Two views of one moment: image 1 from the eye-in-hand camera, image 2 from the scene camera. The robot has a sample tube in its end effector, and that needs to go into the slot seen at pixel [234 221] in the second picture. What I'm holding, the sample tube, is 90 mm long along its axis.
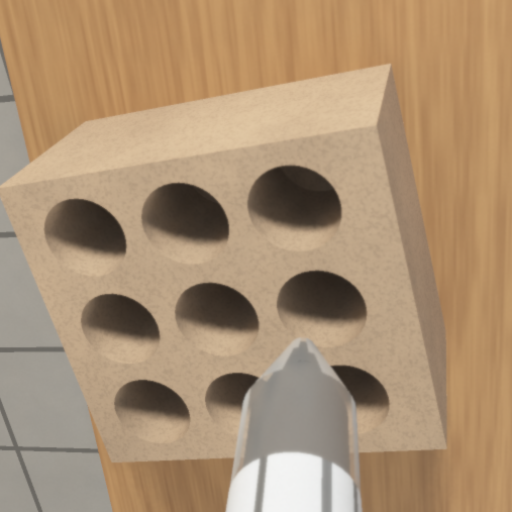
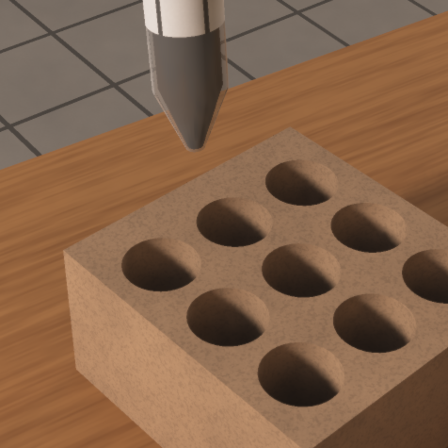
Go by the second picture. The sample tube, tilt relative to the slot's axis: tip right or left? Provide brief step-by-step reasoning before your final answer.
Tip at [195, 147]
30 mm back along its center line: [188, 63]
If it were straight, that would be at [194, 69]
The difference has a component of 6.5 px left
At about 3.21 px/mm, that's 6.5 / 3.21 = 2.0 mm
Its back end leans asin(2.0 / 30) = 4° that way, so its tip points right
=> Right
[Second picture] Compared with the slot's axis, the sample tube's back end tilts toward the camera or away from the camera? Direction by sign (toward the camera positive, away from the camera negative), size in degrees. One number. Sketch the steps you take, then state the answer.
Tip at [195, 147]
30 mm back along its center line: [188, 63]
If it were straight, that would be at [194, 69]
The difference has a component of 6.7 px away from the camera
At about 1.78 px/mm, that's 6.7 / 1.78 = 3.8 mm
Its back end leans asin(3.8 / 30) = 7° that way, so its tip points toward the camera
=> -7
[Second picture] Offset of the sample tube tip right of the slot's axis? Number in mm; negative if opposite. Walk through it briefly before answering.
Tip at [195, 147], slot at [234, 221]
Gap along the axis ≈ 36.8 mm
Pushed straight in, it lands at [196, 232]
Its miss has a component of 38.2 px left
Scale that way ≈ 2.85 px/mm
Offset = 38.2 / 2.85 = 13.4 mm
=> -13.4
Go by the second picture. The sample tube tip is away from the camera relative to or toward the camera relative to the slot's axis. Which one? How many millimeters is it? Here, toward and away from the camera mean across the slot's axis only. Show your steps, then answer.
The second picture: tip at [195, 147], slot at [234, 221]
The first picture: tip at [302, 347], slot at [321, 309]
Let g be the gap along the axis, d the offset away from the second picture's camera, and s the offset to the right in the second picture
s ≈ -13.4 mm
In the second picture it looks 24.0 mm out along the axis: 0.76 g + 0.65 d + 0.01 s = 24.0
In the first picture it looks -2.0 mm across the axis (right is positive): 0.96 d - 0.29 s = -2.0
Solving: g = 37.0 mm, d = -6.1 mm
=> 6.1 mm toward
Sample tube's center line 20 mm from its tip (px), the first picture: [299, 407]
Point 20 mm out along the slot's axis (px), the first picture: [310, 352]
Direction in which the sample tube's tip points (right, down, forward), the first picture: [0.05, -0.38, 0.92]
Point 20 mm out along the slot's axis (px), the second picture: [235, 176]
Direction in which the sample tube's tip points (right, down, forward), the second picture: [0.05, 0.81, 0.59]
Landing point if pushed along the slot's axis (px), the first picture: [325, 267]
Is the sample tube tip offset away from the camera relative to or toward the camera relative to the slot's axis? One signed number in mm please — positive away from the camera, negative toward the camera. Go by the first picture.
-14.6
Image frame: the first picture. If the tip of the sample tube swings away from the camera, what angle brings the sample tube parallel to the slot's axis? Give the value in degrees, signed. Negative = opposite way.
-2
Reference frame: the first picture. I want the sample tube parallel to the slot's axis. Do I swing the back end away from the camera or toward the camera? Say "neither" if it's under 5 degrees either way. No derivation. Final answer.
neither
